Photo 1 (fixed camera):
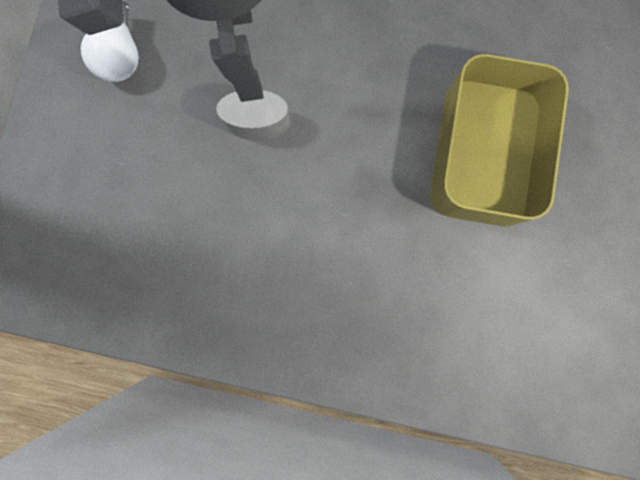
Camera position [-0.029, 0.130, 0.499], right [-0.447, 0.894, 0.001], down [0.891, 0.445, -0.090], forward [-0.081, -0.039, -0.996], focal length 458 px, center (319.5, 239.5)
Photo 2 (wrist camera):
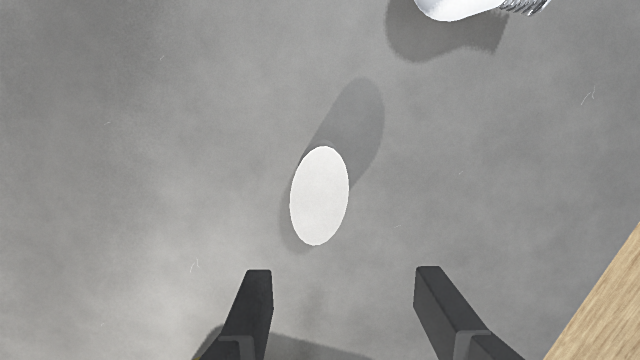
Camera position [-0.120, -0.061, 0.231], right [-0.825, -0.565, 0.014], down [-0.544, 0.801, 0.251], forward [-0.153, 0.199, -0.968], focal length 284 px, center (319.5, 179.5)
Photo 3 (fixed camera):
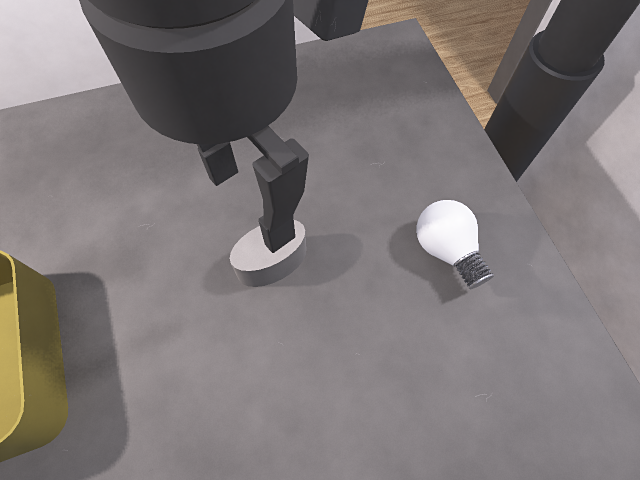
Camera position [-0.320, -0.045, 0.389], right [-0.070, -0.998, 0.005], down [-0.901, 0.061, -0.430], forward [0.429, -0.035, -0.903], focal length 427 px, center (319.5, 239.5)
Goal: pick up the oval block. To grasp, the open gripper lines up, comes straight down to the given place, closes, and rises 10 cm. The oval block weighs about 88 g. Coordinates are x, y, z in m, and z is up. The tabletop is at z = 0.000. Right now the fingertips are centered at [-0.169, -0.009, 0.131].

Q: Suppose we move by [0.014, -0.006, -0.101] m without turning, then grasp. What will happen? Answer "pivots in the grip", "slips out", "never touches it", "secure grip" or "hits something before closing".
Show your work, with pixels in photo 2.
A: Open fingertips: [281, 189] and [359, 187]
Their height above the table: 0.031 m
Way in: clear.
The fingers overlap it by 0.011 m from their tips.
Width at the pads: 0.041 m
Once gripped, the pads press on it head-on.
Weight: about 88 g
Center of mass: [318, 189], 0.004 m horizontally from the middle of where it's gripped
The pads can hold that.
Answer: secure grip
